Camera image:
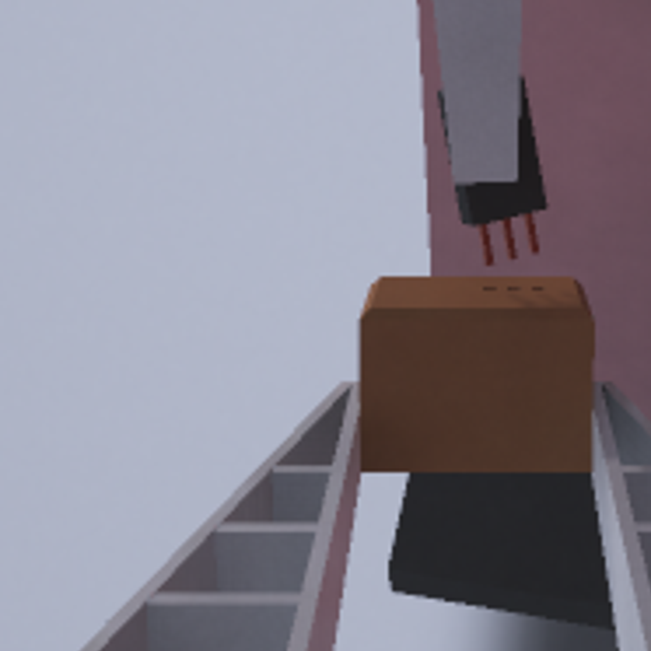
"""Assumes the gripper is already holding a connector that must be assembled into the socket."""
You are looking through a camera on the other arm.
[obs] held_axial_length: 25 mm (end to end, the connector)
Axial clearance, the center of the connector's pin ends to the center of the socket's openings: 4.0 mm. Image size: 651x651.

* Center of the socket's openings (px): (514, 289)
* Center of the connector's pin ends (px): (512, 259)
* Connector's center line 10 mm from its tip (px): (499, 190)
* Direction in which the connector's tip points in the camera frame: [0.18, 0.98, 0.09]
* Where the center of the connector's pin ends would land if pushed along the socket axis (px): (512, 286)
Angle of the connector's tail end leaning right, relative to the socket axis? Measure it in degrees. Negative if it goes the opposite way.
-10
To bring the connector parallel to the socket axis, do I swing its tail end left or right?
Right
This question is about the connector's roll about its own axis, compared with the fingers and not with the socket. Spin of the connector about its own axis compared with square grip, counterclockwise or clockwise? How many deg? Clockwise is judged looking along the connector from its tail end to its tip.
Hard to tell from this view: somewhere between 1° clockwise and 28° counterclockwise. I'd look again from closer, or from another side.
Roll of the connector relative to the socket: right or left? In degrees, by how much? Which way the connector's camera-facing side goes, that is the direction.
Can't tell exactly from this view: probably between 2° left and 27° right. I'd look again from closer, or from another side.
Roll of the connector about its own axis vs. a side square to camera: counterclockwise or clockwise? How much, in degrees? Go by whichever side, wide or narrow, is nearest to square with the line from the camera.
Can't tell exactly from this view: somewhere between 2° clockwise and 28° counterclockwise. A closer look or another angle would help.
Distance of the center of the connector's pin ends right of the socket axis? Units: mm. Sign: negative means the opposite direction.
-0.3
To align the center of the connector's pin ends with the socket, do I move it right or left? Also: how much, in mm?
Right, 0.3 mm
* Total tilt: 11°
